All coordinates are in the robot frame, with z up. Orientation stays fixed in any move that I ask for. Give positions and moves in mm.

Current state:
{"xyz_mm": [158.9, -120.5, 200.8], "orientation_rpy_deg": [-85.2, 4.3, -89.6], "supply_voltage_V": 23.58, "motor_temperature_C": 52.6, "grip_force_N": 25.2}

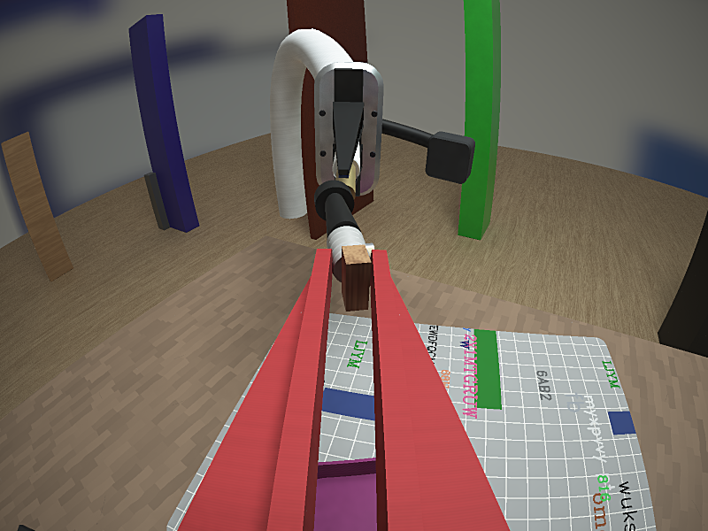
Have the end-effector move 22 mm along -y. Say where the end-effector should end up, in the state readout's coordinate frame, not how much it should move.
[158.9, -142.5, 200.8]
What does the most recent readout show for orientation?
[-85.2, 4.3, -89.6]
